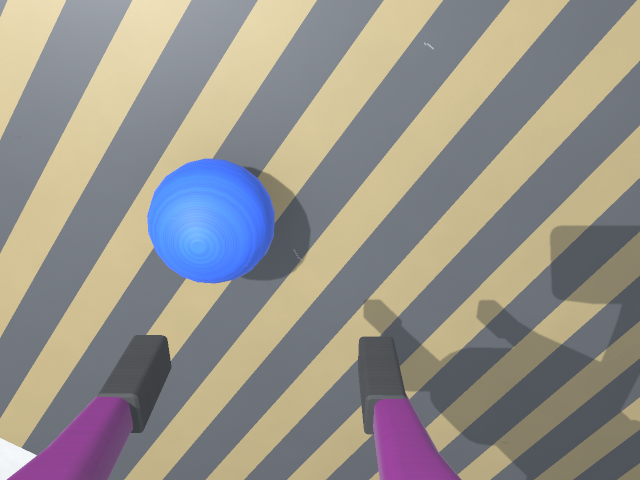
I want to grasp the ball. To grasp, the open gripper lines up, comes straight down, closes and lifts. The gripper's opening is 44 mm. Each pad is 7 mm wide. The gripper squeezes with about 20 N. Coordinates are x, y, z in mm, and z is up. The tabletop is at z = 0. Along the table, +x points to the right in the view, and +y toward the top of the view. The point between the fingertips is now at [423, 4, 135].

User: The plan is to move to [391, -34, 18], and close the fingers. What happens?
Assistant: A finger catches its edge, and pushes it aside.
